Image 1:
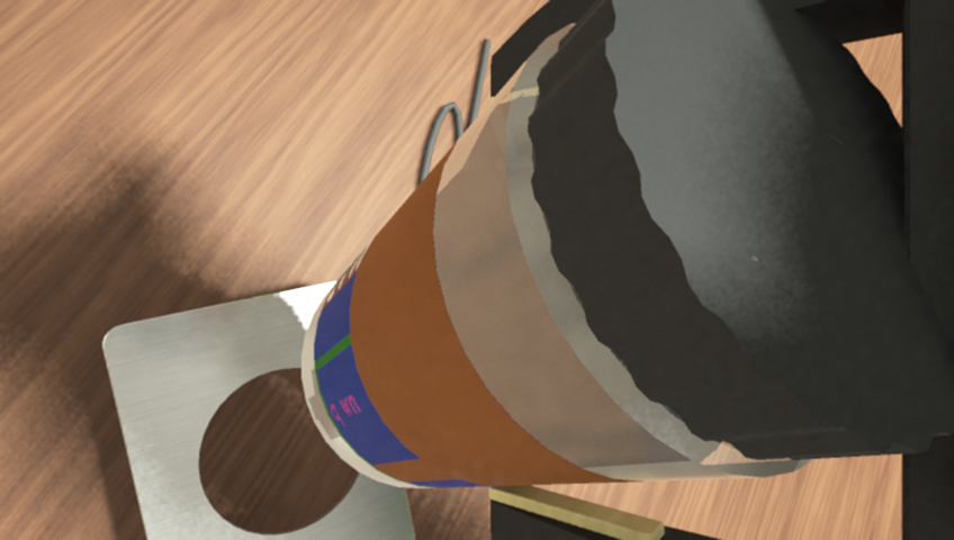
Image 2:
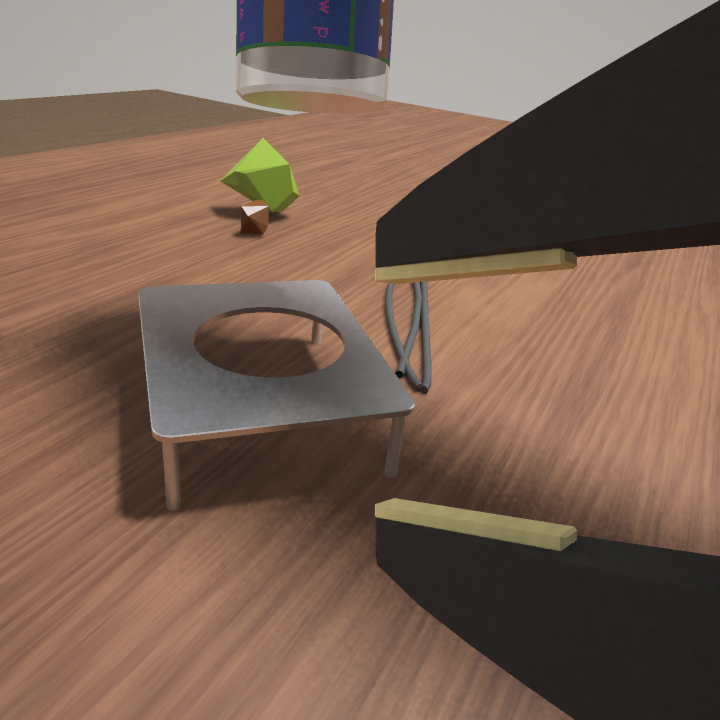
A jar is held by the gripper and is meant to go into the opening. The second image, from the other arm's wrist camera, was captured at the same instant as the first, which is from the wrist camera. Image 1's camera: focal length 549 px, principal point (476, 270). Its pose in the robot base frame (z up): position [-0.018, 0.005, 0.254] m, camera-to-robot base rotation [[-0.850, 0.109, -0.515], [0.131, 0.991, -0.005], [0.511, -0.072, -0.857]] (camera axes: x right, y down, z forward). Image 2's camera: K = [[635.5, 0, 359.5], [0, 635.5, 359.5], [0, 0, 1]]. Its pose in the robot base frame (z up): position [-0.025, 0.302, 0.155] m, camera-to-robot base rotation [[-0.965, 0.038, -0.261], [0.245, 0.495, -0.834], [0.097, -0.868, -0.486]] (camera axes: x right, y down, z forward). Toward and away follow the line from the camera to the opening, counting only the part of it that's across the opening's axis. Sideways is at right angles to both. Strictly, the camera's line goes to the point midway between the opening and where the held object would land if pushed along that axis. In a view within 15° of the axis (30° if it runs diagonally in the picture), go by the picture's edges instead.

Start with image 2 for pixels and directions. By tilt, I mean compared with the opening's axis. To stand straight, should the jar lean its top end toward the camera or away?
toward
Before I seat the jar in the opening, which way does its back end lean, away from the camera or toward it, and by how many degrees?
Away from the camera, by 15 degrees.
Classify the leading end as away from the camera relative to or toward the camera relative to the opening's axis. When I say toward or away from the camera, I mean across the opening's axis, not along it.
Away
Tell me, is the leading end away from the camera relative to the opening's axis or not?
Yes
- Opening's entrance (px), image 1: (288, 449)
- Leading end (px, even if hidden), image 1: (416, 365)
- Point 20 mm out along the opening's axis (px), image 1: (300, 461)
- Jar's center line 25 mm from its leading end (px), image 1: (458, 345)
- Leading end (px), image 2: (312, 103)
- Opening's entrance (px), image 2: (270, 338)
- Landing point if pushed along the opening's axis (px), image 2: (301, 302)
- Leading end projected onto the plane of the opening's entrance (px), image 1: (325, 348)
